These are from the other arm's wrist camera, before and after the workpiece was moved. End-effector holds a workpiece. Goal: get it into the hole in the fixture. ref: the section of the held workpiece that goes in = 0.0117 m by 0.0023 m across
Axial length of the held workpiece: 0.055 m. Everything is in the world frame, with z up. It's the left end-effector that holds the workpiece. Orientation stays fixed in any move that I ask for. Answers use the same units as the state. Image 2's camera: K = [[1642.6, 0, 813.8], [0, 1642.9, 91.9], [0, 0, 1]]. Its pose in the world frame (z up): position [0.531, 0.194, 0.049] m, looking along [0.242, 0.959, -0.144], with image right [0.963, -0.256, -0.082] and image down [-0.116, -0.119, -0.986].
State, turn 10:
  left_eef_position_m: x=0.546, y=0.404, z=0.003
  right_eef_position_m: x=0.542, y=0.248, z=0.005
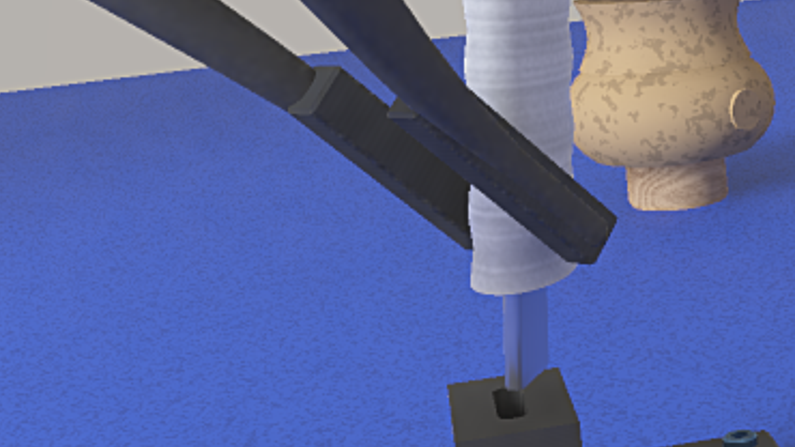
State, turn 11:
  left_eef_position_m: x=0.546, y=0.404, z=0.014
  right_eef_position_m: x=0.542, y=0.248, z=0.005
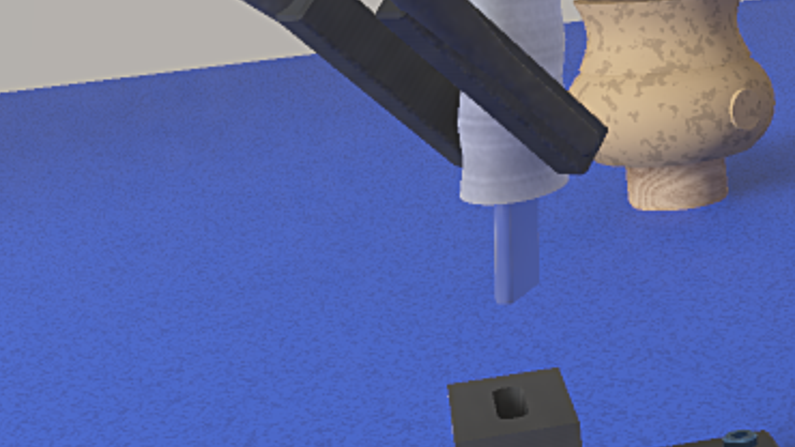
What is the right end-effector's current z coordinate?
0.005
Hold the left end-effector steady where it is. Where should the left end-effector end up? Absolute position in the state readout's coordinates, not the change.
x=0.546, y=0.404, z=0.014
